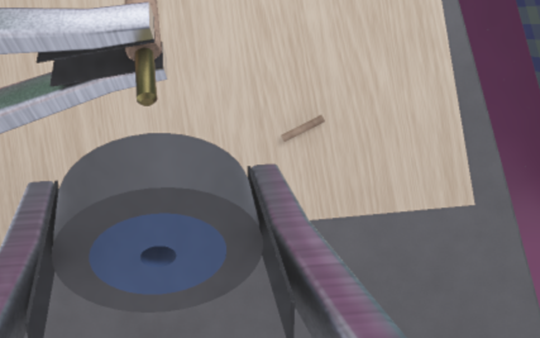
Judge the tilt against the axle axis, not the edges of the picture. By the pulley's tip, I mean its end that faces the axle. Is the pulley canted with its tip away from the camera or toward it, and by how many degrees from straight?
Tip away from the camera, 9°
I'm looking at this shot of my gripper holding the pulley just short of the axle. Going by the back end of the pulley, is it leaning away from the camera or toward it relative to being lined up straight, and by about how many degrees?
Toward the camera, 9°
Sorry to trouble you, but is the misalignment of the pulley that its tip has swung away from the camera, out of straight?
Yes
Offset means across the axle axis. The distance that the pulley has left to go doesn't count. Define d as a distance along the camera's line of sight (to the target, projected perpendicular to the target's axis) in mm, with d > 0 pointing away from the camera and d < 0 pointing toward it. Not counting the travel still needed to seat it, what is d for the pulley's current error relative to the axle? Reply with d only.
-6
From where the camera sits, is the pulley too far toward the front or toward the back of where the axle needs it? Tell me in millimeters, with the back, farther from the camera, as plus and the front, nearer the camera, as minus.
-6 mm
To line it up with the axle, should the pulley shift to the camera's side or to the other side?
the other side
